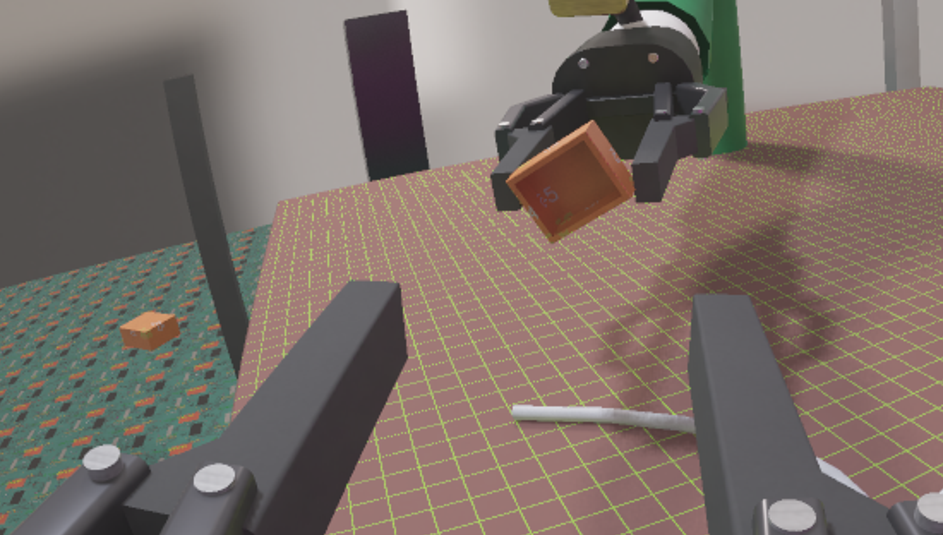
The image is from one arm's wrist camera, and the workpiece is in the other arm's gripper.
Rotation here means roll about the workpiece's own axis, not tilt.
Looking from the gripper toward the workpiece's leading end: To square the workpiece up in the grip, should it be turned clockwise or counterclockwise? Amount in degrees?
27° counterclockwise
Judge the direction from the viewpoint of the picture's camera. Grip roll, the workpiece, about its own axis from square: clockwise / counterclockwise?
counterclockwise
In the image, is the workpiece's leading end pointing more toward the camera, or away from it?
toward
